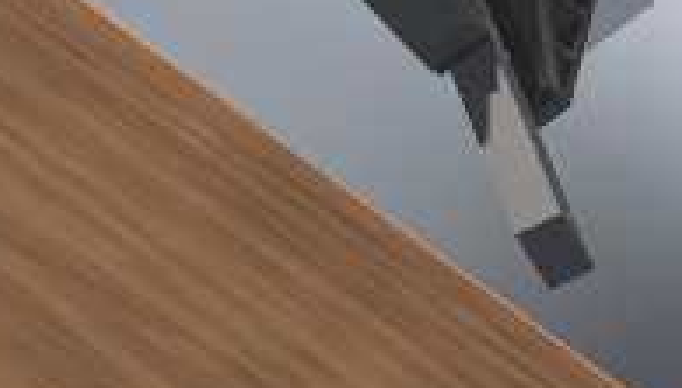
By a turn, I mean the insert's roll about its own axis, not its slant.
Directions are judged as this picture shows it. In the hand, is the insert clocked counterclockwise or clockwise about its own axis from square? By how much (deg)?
13° clockwise
